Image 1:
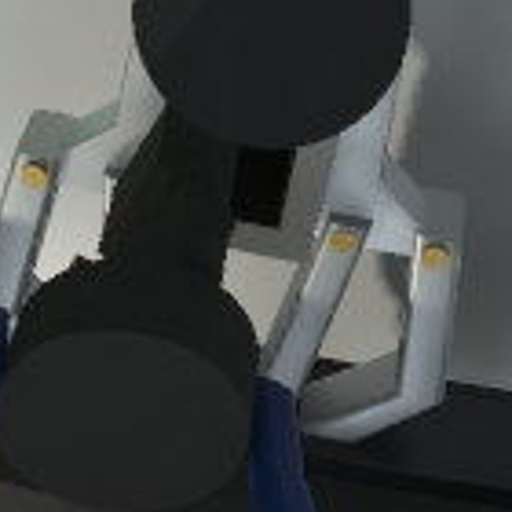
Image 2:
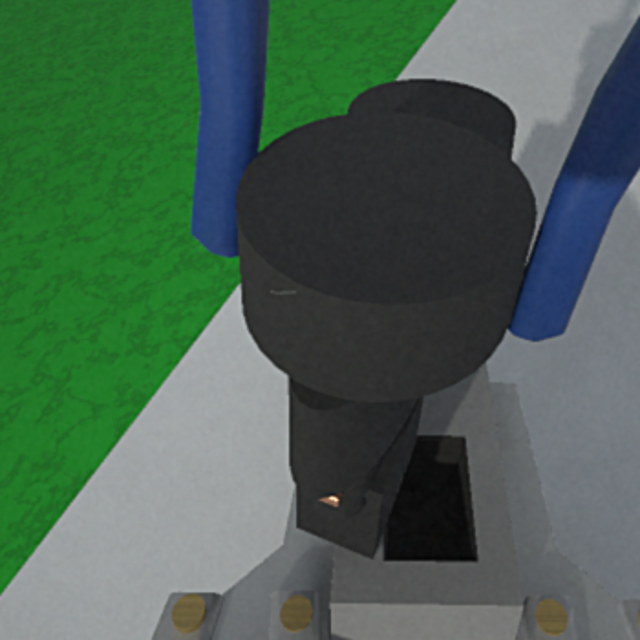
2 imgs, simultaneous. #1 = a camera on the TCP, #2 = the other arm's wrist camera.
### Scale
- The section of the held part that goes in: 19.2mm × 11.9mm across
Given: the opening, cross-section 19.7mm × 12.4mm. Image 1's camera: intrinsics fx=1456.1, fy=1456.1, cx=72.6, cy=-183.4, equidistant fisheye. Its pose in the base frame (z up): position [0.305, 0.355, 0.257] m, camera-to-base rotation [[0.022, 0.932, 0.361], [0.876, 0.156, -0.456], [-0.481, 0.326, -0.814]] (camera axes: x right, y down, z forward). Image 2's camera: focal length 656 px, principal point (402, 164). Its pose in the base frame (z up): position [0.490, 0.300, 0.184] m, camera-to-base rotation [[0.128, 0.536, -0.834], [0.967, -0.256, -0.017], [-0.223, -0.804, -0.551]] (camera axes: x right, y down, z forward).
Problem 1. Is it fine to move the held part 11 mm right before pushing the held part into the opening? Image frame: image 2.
Not yet. Tilt the held part's rear end 3.3° left and 3.7° to the far side, pivoting on its tip. Turn it 19.1° counterclockwise, as seen from its rear end. Then make that move, and push it straight in.
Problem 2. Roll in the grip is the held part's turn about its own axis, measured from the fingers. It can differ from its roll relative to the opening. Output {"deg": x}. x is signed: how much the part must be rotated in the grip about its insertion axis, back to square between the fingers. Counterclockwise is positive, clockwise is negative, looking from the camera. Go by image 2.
{"deg": 8.0}
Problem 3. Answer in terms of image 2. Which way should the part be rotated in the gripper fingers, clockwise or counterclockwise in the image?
Counterclockwise
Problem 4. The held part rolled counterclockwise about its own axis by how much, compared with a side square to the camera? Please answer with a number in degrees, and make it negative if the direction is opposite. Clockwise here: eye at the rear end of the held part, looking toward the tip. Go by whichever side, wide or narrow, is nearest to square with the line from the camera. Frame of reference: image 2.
-16.5
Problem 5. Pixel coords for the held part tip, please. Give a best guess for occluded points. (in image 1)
(178, 154)
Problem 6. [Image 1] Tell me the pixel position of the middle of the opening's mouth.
(247, 166)
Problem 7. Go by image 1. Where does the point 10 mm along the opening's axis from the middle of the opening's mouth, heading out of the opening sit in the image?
(239, 202)
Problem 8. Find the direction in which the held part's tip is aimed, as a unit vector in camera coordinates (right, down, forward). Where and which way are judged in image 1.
[0.18, -0.39, 0.90]
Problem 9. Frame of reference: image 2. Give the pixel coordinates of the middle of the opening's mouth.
(427, 492)
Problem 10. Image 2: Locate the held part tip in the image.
(359, 486)
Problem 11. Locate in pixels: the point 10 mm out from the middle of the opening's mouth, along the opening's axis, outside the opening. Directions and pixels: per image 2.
(431, 451)
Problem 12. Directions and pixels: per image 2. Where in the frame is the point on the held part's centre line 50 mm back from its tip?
(384, 240)
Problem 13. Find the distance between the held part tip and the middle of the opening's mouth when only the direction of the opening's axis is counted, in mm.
1 mm
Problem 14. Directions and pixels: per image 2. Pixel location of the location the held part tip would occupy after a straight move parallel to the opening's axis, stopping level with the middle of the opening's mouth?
(359, 490)
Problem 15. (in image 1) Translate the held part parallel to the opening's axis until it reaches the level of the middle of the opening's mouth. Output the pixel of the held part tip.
(179, 151)
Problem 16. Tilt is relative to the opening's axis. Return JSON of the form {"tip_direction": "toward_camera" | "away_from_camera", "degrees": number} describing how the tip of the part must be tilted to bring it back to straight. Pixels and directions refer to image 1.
{"tip_direction": "away_from_camera", "degrees": 3.6}
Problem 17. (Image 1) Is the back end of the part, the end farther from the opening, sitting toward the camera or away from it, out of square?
Away from it
